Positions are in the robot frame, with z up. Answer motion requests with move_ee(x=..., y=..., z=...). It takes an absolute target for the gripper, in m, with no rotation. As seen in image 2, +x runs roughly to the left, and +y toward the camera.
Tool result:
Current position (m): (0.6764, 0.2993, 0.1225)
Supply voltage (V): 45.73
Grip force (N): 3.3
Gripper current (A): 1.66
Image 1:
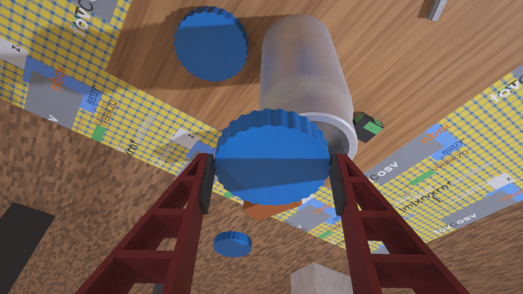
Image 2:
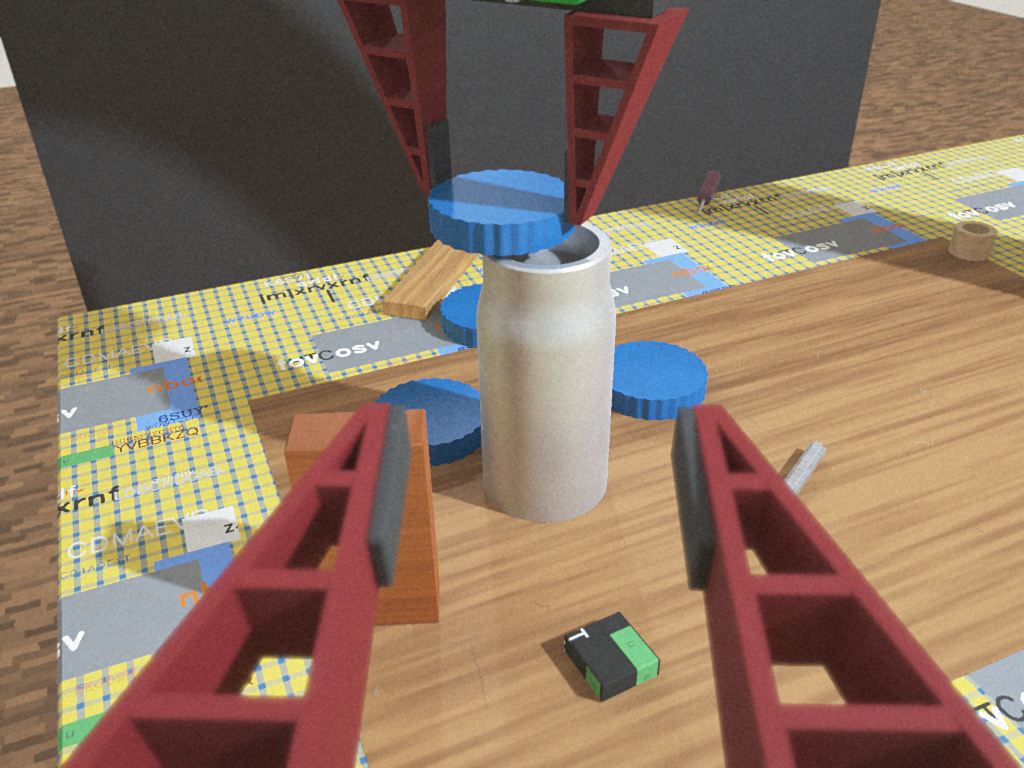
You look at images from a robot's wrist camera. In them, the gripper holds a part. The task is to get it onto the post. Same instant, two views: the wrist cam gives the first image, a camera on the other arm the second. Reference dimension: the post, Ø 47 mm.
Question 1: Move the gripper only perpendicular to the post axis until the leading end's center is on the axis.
move_ee(x=0.6594, y=0.3077, z=0.1225)
